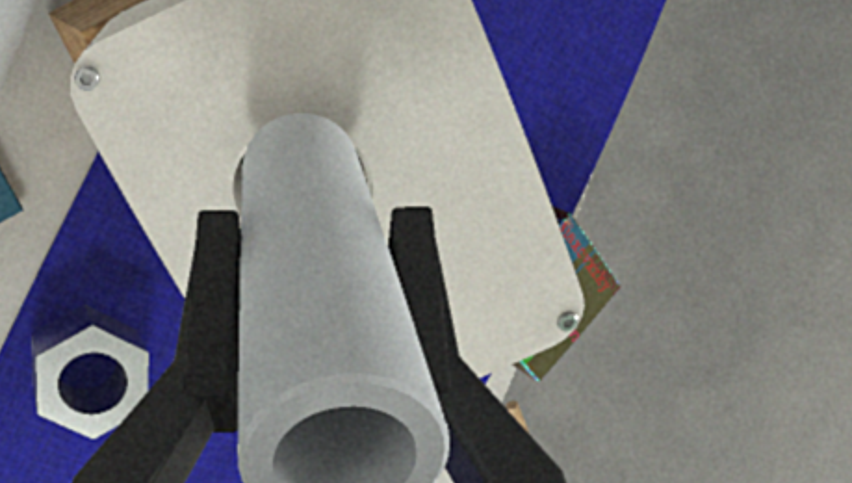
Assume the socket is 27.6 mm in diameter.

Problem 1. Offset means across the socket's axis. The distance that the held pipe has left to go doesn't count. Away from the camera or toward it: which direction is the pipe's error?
Toward the camera.
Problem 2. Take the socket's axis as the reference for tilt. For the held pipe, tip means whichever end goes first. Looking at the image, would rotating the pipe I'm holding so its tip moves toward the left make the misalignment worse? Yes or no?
Yes
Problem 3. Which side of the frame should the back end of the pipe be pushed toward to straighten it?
Left
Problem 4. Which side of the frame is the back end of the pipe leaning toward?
Right
